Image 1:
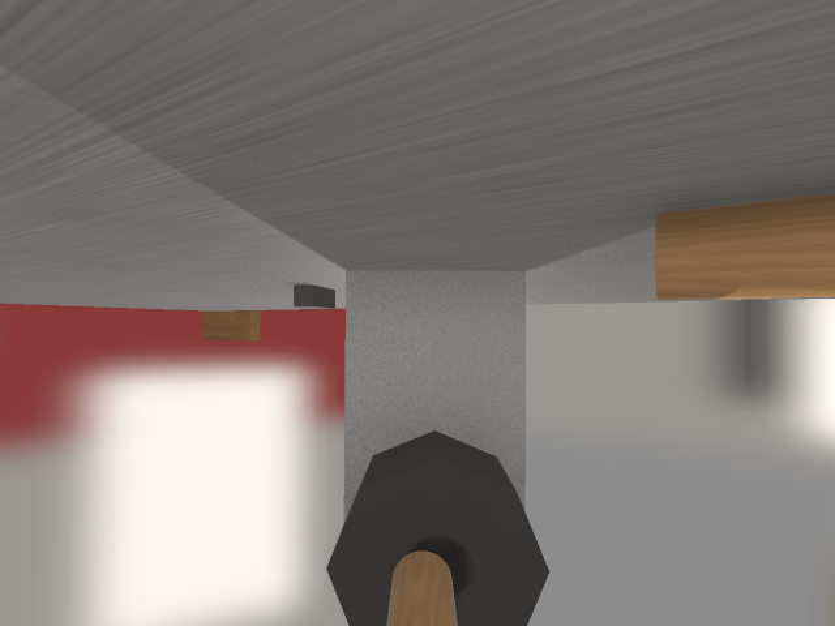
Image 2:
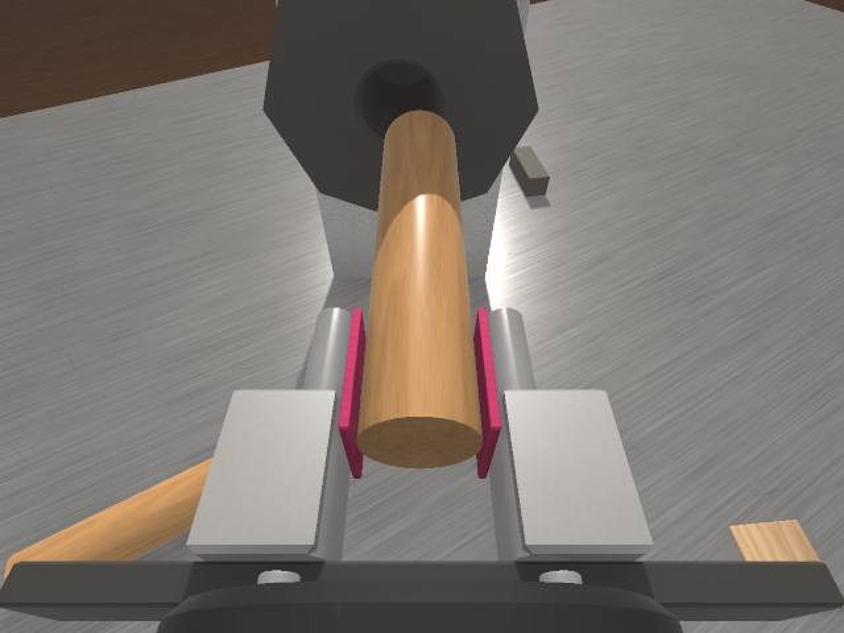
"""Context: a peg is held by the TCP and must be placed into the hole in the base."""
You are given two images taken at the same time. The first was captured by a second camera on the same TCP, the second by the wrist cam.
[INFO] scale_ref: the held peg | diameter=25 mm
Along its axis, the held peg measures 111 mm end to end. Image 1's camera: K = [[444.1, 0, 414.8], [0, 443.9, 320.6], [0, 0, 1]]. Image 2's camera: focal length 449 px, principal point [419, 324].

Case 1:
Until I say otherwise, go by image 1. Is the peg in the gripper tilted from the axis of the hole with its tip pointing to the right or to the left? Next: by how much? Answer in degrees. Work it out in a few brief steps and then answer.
Tip at [422, 580]
20 mm back along its center line: [422, 611]
If it were straight, that would be at [422, 611]
The difference has a component of 0.0 px to the right
At about 2.67 px/mm, that's 0.0 / 2.67 = 0.0 mm
Its tail end leans asin(0.0 / 20) = 0° that way
So: 0°
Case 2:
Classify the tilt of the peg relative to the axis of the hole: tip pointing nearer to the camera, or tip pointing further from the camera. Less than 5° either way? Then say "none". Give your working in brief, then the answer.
If it were straight, the peg would be seen about 30° from end-on
It's seen about 30° from end-on
Its tail end leans 30 - 30 = 0°
So: none
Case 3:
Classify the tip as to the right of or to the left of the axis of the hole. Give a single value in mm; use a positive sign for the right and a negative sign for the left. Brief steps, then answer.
Tip at [422, 580], hole at [438, 572]
Gap along the axis ≈ 16.5 mm
Pushed straight in, it lands at [422, 560]
Its miss has a component of 15.8 px to the left
Scale that way ≈ 2.19 px/mm
Offset = 15.8 / 2.19 = 7.2 mm
So: -7.2
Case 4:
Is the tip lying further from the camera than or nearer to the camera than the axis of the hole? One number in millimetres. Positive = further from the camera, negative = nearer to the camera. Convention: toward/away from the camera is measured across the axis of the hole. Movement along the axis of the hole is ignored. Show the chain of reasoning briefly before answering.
Image 1: tip at [422, 580], hole at [438, 572]
Image 2: tip at [419, 145], hole at [399, 107]
Let g be the gap along the axis, d the offset away from image 1's camera, and s the offset to the right in image 1
s ≈ -7.2 mm
In image 1 it looks 2.9 mm out along the axis: 0.48 g + 0.88 d + 0.03 s = 2.9
In image 2 it looks 11.3 mm out along the axis: 0.44 g - 0.89 d + 0.12 s = 11.3
Solving: g = 16.5 mm, d = -5.5 mm
So: -5.5
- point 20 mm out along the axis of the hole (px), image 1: [440, 598]
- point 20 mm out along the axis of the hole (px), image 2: [397, 136]
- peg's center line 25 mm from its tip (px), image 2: [419, 187]
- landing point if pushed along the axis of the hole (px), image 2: [419, 121]
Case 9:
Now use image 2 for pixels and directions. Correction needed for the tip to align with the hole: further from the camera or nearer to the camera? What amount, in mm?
nearer, 4.9 mm
